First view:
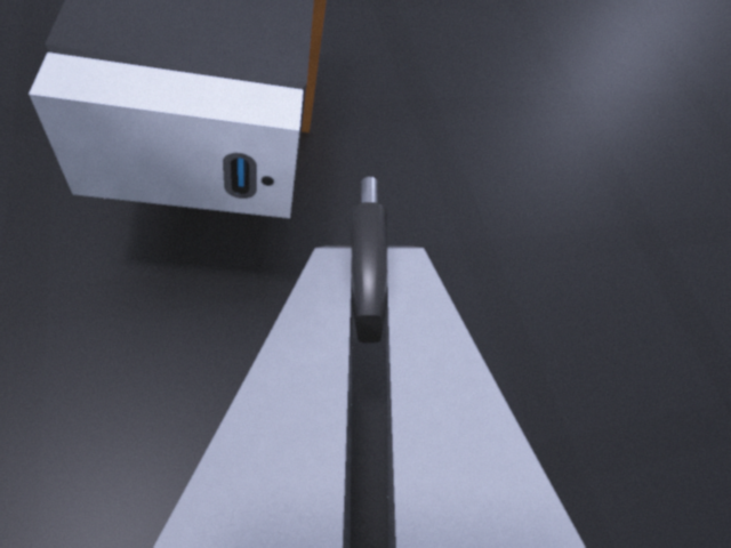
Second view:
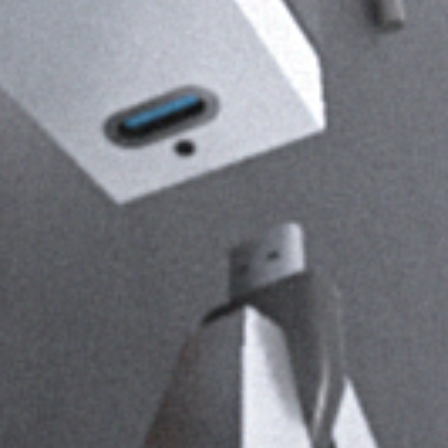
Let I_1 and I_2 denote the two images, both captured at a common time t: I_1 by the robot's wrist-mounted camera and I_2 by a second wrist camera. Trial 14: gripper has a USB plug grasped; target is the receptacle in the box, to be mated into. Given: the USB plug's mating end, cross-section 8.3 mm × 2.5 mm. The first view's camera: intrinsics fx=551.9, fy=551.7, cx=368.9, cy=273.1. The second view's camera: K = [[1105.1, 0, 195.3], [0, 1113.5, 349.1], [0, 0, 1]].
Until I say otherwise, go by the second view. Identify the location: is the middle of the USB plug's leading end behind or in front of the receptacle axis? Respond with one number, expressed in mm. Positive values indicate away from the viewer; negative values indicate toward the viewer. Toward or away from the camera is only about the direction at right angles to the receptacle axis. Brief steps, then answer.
The second view: tip at (263, 240), receptacle at (160, 118)
The first view: tip at (369, 192), receptacle at (240, 176)
Let g be the gap along the axis, d the offset away from the second view's camera, and s the offset to the right in the second view
s ≈ 9.0 mm
In the second view it looks 11.8 mm out along the axis: 0.75 g + 0.66 d - 0.04 s = 11.8
In the first view it looks 20.2 mm across the axis (right is positive): 0.94 d + 0.34 s = 20.2
Solving: g = 0.2 mm, d = 18.2 mm
Answer: 18.2

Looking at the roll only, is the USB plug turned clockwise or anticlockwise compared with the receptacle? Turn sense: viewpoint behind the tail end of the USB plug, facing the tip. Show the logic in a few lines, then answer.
Across its tip, its midline runs from (231, 255) to (297, 224)
Matched to the receptacle, that would run from (227, 252) to (301, 228)
So it's rolled about 11° anticlockwise
Answer: Anticlockwise

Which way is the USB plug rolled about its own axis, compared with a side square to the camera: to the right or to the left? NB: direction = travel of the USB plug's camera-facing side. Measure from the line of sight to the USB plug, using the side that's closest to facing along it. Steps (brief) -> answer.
Across its tip, its midline runs from (231, 255) to (297, 224)
Square to the camera, that would run from (222, 243) to (305, 237)
So it's rolled about 34° to the left
Answer: Left

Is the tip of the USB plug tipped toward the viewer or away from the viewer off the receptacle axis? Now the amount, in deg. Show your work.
If it were straight, the USB plug would be seen about 55° from end-on
It's seen about 55° from end-on
Its tail end leans 55 - 55 = 0°
Answer: 0°

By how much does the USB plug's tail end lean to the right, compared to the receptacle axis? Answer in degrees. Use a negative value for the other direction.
0

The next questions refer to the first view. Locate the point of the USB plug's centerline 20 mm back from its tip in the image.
(369, 303)

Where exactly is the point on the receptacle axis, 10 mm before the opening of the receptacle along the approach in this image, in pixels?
(232, 229)

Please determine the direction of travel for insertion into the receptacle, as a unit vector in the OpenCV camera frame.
[0.00, -0.86, 0.51]

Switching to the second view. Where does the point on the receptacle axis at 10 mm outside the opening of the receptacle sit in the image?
(161, 213)

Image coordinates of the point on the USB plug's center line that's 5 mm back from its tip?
(266, 283)

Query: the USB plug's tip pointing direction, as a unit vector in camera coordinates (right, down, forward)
[-0.02, -0.87, 0.50]

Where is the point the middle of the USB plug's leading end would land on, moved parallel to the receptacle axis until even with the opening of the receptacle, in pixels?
(263, 239)

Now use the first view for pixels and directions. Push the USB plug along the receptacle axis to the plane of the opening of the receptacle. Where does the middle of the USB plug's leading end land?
(369, 192)
